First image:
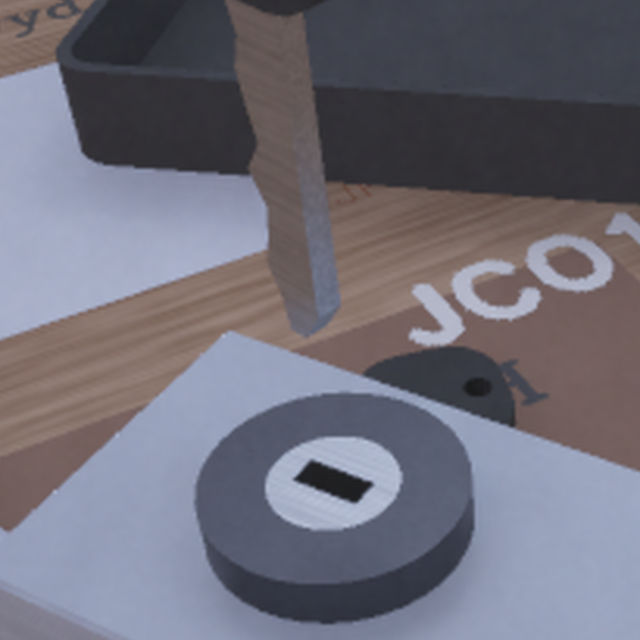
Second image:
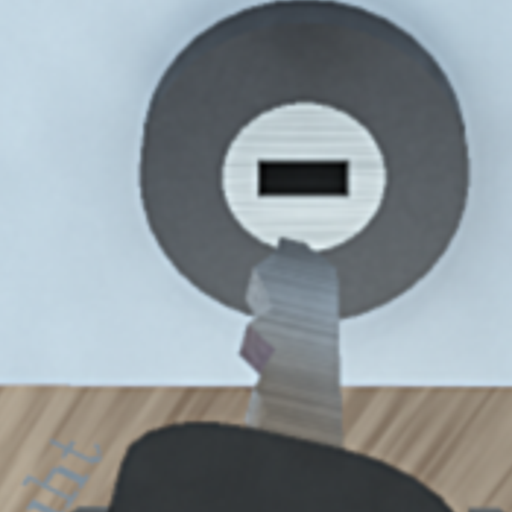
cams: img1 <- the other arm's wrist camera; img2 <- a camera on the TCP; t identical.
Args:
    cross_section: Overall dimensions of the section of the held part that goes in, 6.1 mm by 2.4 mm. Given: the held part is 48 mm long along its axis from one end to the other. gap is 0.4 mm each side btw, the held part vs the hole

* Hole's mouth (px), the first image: (333, 482)
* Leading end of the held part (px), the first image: (309, 327)
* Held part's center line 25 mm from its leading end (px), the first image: (263, 27)
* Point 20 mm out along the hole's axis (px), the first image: (304, 294)
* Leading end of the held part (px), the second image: (288, 254)
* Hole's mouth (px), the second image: (303, 178)
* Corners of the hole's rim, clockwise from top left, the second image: (257, 159), (350, 159), (349, 197), (258, 197)
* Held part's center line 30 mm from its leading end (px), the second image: (288, 483)
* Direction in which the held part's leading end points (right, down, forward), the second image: [0.03, -0.46, 0.89]
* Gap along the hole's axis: 15.6 mm
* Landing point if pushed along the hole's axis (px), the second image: (289, 162)
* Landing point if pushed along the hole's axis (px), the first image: (331, 469)
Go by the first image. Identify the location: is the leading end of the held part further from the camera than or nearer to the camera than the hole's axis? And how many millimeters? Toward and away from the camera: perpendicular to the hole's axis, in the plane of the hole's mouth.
Further, 1.7 mm
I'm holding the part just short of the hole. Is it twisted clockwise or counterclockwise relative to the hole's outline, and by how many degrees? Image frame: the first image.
Clockwise, 15 degrees.
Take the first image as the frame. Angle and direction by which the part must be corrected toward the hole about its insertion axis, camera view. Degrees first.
15° counterclockwise
